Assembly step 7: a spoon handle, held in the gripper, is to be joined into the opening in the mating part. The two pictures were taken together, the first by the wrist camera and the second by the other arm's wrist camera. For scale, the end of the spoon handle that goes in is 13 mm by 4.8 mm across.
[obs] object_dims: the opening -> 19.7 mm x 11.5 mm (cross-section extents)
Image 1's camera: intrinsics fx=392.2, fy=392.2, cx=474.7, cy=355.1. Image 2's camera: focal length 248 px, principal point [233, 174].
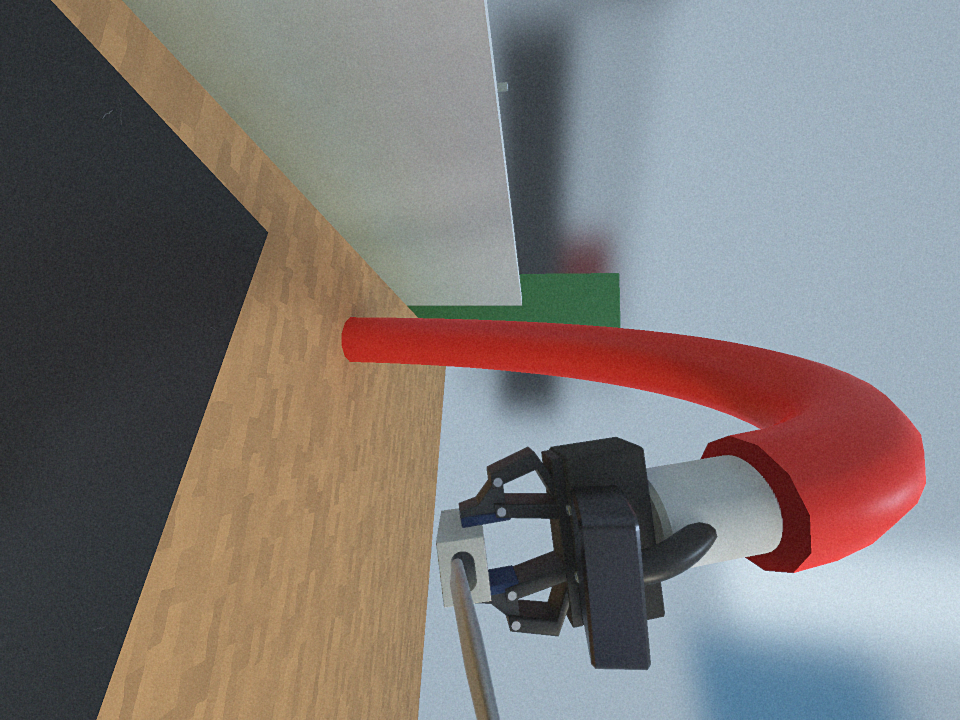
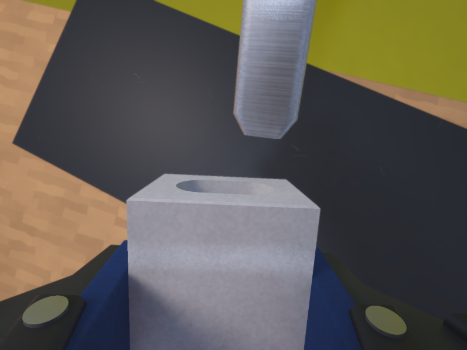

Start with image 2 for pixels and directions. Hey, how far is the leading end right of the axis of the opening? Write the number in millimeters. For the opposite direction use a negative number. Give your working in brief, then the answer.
Leading end at [262, 136], opening at [225, 186]
Gap along the axis ≈ 10.4 mm
Pushed straight in, it lands at [258, 185]
Its miss has a component of 33.2 px right
Scale that way ≈ 4.79 px/mm
Offset = 33.2 / 4.79 = 6.9 mm
So: 6.9
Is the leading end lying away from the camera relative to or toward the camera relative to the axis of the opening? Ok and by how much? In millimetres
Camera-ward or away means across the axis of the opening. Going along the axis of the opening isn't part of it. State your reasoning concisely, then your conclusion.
Image 2: leading end at [262, 136], opening at [225, 186]
Image 1: leading end at [455, 569], opening at [463, 572]
Let g be the gap along the axis, d the offset away from image 2's camera, and s the offset to the right in image 2
s ≈ 6.9 mm
In image 2 it looks 10.8 mm out along the axis: 0.98 g + 0.22 d - 0.02 s = 10.8
In image 1 it looks -3.7 mm across the axis (right is positive): -1.0 d - 0.06 s = -3.7
Solving: g = 10.4 mm, d = 3.3 mm
So: 3.3 mm away
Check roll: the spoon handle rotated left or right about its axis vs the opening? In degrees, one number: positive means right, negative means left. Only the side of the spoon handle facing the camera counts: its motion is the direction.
-13
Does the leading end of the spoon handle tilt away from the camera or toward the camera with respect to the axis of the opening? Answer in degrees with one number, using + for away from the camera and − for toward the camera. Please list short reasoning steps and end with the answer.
If it were straight, the spoon handle would be seen about 89° from end-on
It's seen about 82° from end-on
Its tail end leans 89 - 82 = 7° toward the camera, so its leading end points away from the camera
So: 7
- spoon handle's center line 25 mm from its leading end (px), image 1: [462, 600]
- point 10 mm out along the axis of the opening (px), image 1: [463, 584]
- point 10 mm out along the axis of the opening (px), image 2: [227, 136]
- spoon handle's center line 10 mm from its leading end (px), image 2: [268, 85]
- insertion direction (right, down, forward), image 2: [-0.05, 0.98, 0.18]
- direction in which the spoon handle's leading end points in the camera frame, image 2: [-0.09, 0.95, 0.31]
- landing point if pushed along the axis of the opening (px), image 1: [455, 557]
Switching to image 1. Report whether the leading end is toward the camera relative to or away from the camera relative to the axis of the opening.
toward
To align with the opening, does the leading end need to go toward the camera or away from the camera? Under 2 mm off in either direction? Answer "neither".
away
